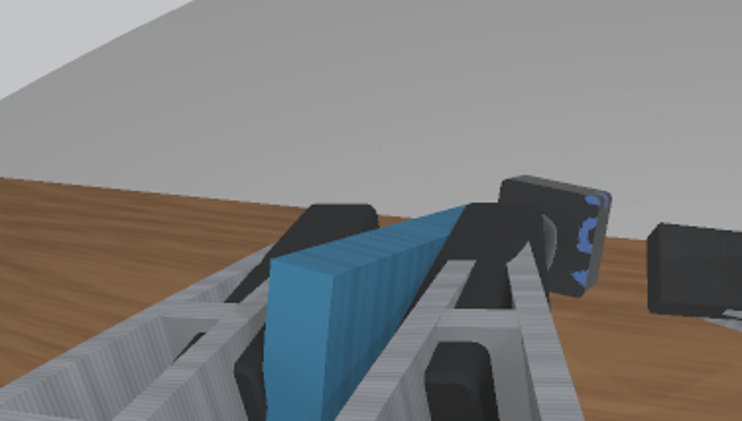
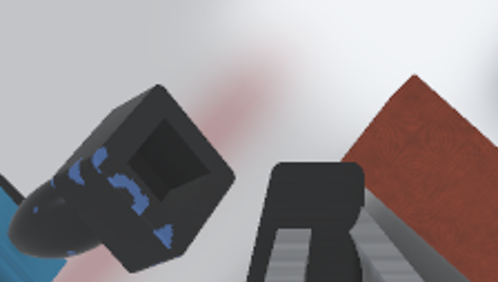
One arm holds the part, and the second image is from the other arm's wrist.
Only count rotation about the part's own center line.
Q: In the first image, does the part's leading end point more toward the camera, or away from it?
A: away

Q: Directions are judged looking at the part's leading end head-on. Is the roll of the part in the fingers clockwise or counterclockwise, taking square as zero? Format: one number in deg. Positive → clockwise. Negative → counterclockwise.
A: -11.2

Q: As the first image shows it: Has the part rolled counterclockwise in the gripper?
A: no
